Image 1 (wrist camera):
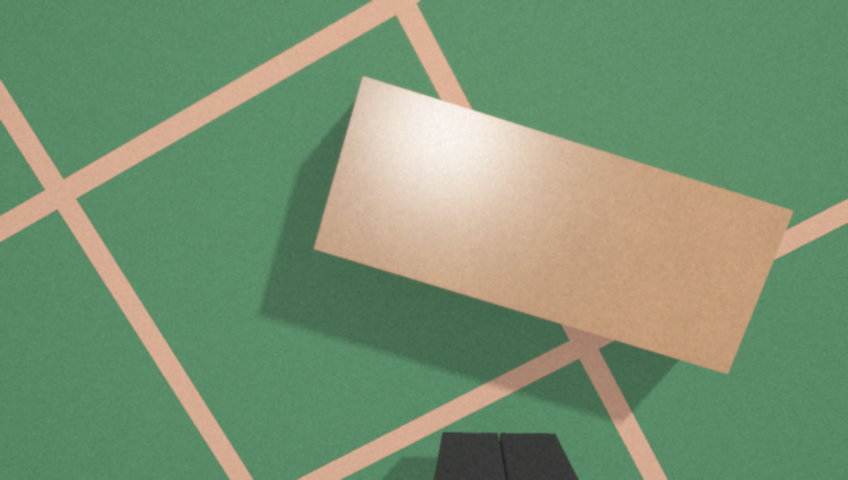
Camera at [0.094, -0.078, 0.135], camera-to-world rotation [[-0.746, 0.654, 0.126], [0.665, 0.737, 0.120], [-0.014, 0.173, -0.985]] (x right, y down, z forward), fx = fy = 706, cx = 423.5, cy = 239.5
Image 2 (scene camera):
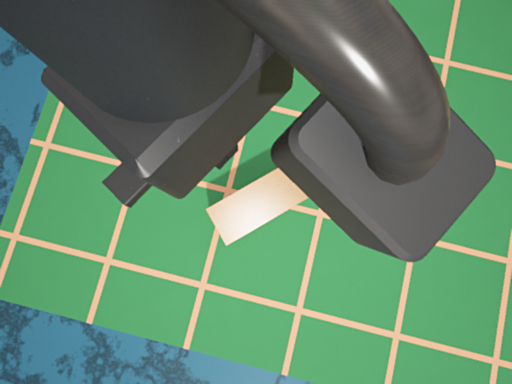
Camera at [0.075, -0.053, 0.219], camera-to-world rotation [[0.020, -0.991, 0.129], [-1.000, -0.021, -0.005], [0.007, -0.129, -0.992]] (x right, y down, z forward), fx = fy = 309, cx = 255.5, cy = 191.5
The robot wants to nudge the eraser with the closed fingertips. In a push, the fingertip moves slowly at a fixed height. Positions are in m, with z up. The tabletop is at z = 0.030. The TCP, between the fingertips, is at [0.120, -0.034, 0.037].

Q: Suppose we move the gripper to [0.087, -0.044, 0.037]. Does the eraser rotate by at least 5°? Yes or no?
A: Yes

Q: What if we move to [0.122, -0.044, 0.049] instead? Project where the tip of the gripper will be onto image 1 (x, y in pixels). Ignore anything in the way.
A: [446, 459]
